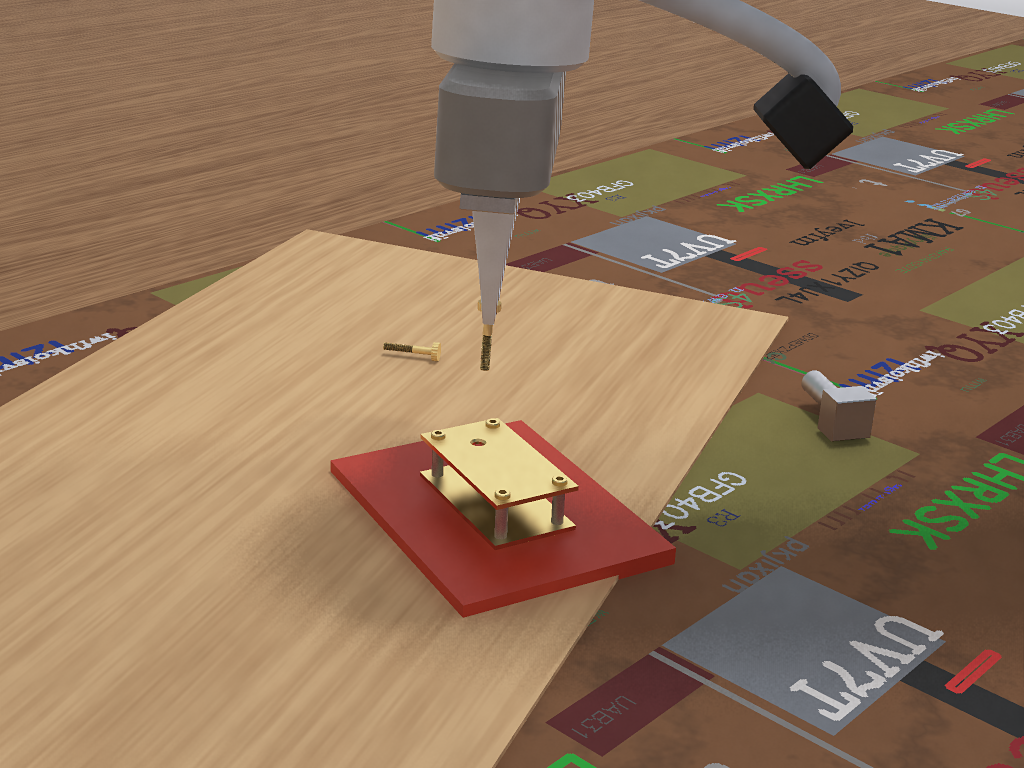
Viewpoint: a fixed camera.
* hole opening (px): (478, 442)
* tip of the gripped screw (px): (484, 369)
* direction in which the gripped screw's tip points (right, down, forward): [-0.08, 0.93, 0.36]
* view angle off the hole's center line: 63°
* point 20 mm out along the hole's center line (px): (479, 399)
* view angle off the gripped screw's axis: 69°
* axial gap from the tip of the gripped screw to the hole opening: 34 mm
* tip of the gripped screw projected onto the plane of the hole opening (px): (482, 442)

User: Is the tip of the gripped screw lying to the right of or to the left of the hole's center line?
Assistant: right

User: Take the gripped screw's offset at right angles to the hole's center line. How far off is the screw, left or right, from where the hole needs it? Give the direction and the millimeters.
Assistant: 2 mm right

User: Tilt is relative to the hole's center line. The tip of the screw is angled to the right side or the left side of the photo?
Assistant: It is angled to the left side.

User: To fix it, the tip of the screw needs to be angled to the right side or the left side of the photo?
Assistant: It needs to be angled to the right side.

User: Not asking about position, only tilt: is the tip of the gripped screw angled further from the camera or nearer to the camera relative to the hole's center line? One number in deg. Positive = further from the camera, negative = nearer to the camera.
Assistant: -4
